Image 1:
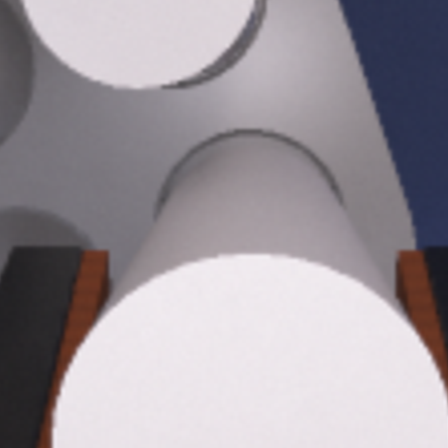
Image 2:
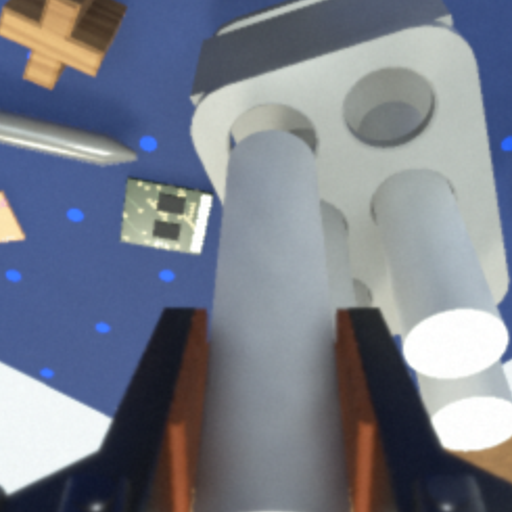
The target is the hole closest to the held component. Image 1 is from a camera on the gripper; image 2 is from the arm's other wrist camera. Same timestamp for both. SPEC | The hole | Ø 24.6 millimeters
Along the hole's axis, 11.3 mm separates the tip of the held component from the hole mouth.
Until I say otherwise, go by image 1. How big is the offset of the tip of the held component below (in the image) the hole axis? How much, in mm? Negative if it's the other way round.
0.2
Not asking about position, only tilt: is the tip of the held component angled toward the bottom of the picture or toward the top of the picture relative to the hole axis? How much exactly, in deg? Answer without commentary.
0.0°
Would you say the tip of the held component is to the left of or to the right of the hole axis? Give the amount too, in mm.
right, 0.4 mm
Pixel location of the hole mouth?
(250, 225)
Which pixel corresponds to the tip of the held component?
(252, 237)
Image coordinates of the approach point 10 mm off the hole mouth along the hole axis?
(249, 234)
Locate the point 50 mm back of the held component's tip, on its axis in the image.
(252, 305)
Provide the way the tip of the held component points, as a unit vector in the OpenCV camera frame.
[0.00, 0.02, 1.00]
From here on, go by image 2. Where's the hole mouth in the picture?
(272, 144)
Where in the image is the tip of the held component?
(271, 166)
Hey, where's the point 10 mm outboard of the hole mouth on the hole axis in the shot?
(273, 164)
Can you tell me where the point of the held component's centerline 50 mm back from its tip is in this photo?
(271, 301)
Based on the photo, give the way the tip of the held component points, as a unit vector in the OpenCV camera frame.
[0.00, -0.61, 0.79]
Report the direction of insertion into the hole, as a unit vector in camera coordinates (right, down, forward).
[0.00, -0.61, 0.79]
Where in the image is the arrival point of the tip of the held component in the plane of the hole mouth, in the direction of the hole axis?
(271, 144)
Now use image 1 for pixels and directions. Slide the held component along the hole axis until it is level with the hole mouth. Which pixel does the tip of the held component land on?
(252, 226)
